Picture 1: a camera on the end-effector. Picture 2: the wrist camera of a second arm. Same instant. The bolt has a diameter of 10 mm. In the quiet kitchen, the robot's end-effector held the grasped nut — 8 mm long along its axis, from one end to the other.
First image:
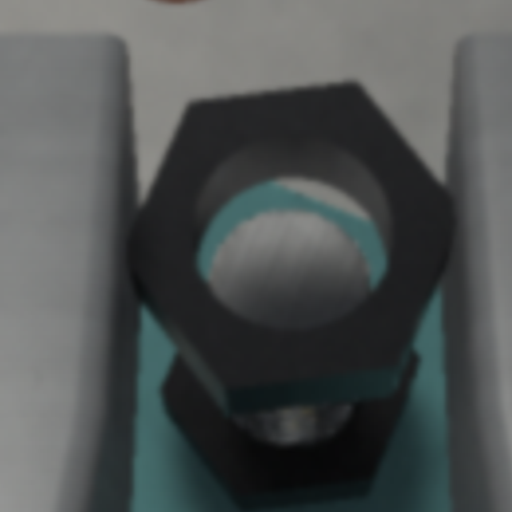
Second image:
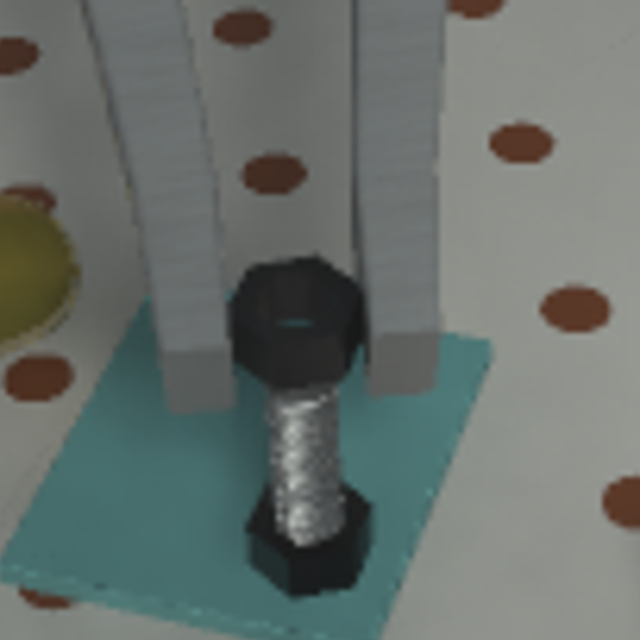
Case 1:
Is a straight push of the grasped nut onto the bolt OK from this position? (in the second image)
Yes. It's lined up and straight, so guide it straight on.
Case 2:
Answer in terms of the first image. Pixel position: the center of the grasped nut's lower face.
(292, 269)
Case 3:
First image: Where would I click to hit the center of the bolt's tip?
(290, 287)
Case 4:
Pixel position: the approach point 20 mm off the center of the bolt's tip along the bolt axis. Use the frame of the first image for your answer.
(289, 197)
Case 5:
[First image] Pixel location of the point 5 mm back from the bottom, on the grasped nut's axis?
(292, 247)
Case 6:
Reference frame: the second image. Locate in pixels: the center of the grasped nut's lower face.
(297, 347)
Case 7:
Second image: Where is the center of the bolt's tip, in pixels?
(300, 380)
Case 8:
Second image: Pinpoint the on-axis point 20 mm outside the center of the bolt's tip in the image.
(293, 267)
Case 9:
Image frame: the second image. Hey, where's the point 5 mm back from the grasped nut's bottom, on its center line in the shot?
(296, 319)
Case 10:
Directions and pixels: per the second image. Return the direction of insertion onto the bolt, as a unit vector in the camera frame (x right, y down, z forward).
[0.04, 0.68, 0.73]
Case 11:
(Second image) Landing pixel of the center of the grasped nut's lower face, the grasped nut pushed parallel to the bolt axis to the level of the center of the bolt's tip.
(299, 379)
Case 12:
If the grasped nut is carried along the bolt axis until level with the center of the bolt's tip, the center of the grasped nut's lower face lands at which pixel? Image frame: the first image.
(292, 292)
